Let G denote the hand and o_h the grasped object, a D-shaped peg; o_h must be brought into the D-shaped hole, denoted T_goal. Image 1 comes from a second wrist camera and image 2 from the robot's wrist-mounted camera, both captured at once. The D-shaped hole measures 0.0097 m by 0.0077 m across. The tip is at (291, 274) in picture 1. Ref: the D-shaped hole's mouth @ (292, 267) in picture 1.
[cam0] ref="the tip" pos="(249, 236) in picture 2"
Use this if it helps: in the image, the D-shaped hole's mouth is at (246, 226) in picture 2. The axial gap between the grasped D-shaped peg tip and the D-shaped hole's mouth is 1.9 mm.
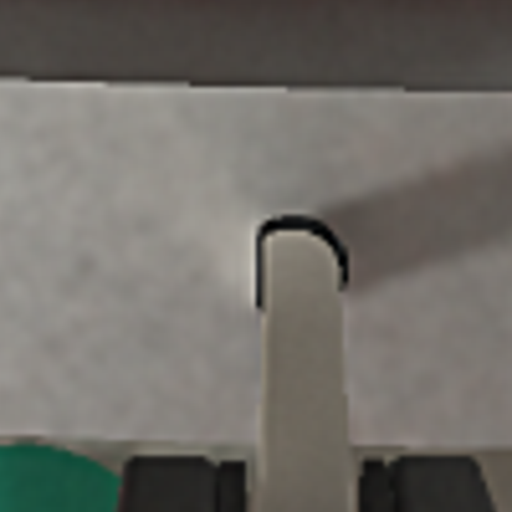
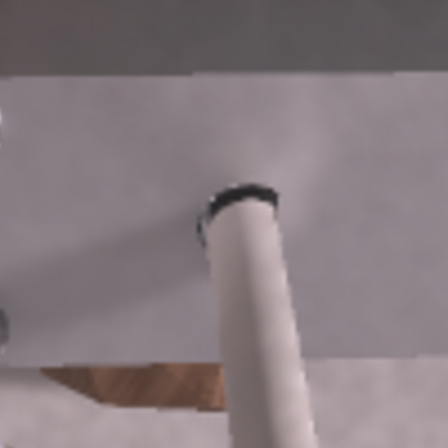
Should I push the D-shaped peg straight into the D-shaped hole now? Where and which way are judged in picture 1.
Yes. It's lined up and straight, so push it straight in.
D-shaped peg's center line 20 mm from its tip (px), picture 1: (291, 360)
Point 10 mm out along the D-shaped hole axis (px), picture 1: (292, 308)
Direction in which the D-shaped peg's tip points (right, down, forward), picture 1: [0.01, -0.14, 0.99]
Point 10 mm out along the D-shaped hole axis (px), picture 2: (254, 277)
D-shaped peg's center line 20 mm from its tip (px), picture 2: (265, 345)
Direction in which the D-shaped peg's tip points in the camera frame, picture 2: [-0.09, -0.39, 0.91]
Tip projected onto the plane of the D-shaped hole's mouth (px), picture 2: (247, 226)
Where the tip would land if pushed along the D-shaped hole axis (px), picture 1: (291, 267)
